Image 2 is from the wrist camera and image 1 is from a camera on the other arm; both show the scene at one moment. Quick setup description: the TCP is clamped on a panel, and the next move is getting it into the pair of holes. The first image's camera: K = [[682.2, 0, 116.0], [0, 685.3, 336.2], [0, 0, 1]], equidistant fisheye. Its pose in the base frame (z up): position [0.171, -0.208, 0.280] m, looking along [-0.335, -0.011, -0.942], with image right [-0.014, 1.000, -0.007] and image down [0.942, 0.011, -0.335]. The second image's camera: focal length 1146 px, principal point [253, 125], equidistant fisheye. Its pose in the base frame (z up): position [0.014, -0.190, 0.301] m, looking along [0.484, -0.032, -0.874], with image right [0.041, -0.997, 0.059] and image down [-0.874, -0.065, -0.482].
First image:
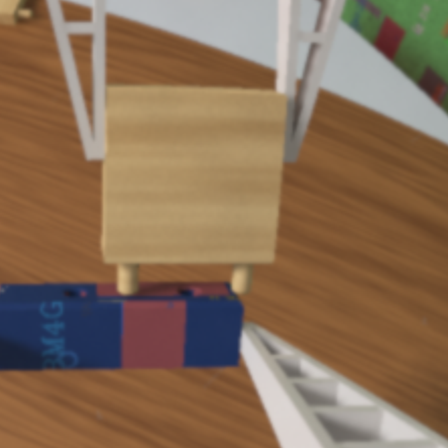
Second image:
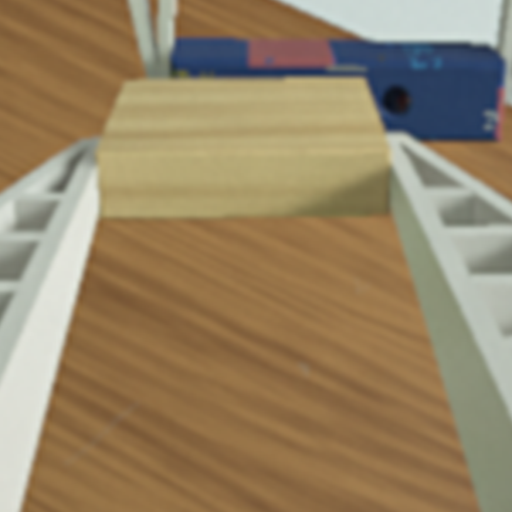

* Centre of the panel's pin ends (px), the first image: [185, 292]
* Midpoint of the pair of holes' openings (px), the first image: [132, 291]
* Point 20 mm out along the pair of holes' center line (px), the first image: [133, 205]
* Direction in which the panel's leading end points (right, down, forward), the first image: [-0.02, 0.91, 0.42]
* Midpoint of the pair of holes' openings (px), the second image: [317, 101]
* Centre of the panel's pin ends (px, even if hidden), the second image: [245, 92]
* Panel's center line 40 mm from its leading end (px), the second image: [243, 171]
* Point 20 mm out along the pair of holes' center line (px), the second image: [326, 136]
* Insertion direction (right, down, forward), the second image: [-0.01, -0.29, 0.96]
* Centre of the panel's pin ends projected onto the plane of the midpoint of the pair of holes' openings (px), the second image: [245, 92]
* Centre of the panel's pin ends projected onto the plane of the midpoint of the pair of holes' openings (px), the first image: [185, 293]

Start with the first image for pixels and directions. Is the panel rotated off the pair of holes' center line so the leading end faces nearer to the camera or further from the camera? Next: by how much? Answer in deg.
0 degrees

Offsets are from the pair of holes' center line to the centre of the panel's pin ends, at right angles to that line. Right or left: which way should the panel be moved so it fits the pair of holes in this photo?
left

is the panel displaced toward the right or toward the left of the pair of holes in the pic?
toward the right

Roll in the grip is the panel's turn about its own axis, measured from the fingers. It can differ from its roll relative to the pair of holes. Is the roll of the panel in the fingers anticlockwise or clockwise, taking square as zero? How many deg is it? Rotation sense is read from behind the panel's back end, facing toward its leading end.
0 degrees

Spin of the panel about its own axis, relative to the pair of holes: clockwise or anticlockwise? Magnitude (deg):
Anticlockwise, 1 degree
